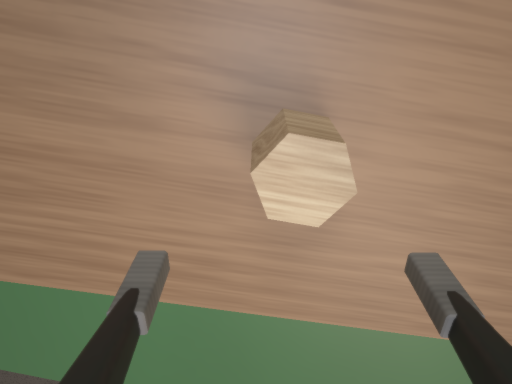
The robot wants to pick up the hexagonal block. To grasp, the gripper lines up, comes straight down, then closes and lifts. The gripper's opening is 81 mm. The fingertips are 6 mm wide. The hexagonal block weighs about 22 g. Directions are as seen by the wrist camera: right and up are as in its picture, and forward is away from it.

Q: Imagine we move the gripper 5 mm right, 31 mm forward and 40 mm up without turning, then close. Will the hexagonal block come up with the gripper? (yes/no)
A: yes
